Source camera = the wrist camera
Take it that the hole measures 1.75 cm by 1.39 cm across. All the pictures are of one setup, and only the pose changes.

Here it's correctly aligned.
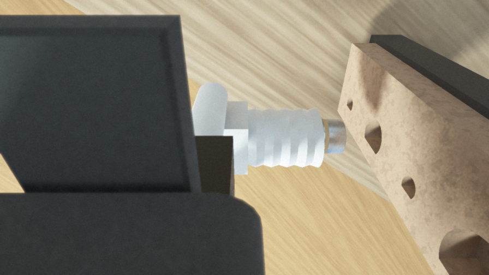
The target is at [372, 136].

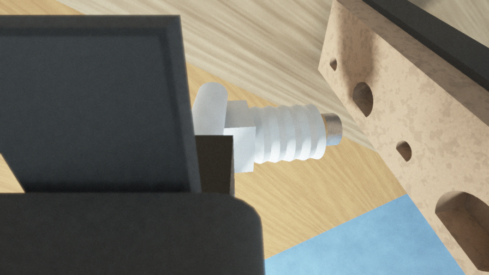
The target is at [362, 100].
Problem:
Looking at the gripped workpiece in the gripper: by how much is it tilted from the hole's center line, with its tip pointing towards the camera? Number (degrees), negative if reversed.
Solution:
-1
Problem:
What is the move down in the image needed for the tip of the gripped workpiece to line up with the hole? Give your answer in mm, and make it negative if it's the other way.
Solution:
-12.6

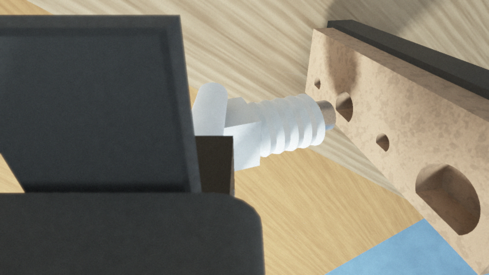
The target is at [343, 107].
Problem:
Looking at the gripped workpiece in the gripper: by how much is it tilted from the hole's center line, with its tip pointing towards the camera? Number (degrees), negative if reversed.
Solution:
-7
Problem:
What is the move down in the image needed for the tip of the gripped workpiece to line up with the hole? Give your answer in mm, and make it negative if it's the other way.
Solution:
-3.2

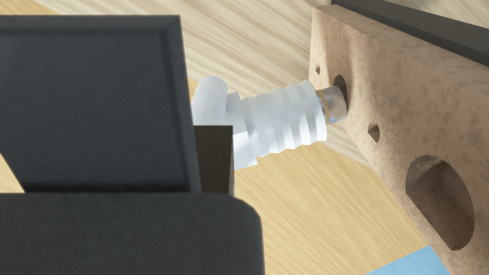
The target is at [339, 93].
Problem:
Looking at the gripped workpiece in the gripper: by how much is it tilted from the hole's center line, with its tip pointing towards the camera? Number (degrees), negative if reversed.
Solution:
4
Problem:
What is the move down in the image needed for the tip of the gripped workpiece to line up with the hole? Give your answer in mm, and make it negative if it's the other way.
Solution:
-4.3

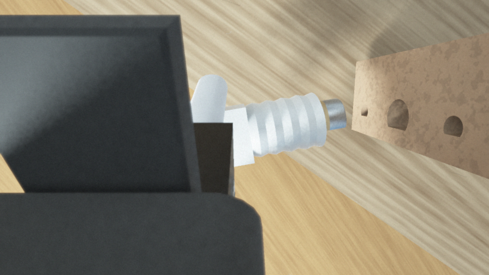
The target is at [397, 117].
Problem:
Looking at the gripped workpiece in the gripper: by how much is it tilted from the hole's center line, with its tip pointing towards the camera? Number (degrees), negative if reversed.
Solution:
0
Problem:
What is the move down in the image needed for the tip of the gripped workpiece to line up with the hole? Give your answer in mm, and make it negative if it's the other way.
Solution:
1.2

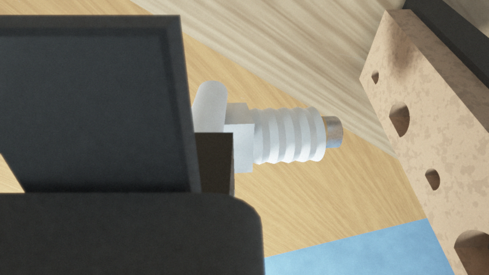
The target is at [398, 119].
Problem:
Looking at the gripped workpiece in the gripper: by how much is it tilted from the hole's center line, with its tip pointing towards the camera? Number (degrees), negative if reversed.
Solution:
-7
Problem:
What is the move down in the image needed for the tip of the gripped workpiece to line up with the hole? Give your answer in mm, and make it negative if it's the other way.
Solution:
-6.2

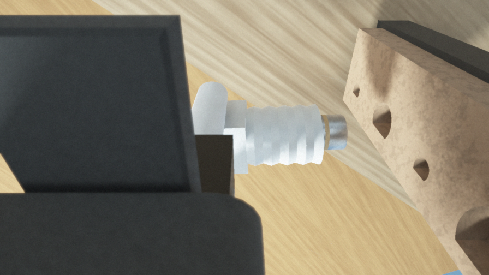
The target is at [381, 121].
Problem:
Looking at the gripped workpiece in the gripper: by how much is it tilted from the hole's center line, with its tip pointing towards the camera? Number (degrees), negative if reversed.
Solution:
3
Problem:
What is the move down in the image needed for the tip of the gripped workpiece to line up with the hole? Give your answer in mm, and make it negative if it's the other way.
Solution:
-5.1
